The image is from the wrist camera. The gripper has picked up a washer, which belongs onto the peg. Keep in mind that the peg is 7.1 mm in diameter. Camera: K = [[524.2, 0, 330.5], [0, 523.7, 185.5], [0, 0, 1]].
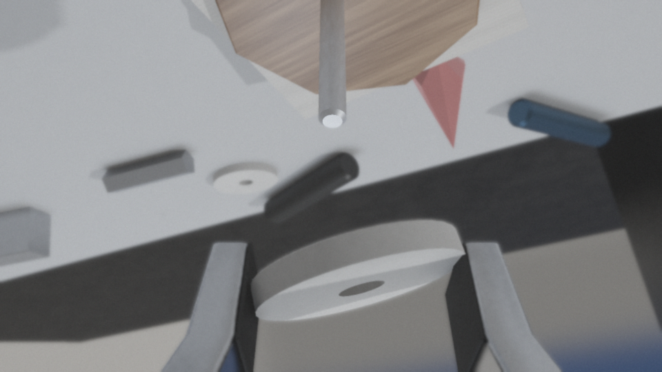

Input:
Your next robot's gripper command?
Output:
Tilt the washer's back end 14 degrees to the left and 11 degrees toward the viewer, pivoting on its leading end. Shift the washer 0.44 cm to the left and 0.13 cm away from the viewer. Then guide it straight on.
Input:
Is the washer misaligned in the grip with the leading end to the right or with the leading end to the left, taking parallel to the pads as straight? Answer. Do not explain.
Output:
left
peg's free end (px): (332,121)
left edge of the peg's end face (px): (322,121)
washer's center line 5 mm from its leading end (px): (360,285)
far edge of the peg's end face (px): (332,127)
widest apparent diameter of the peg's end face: 20 px
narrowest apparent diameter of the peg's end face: 13 px
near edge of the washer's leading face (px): (362,227)
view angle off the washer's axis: 76 degrees
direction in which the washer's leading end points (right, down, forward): [-0.25, -0.89, 0.38]
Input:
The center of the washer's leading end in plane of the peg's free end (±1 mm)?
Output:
no
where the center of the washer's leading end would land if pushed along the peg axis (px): (350,117)
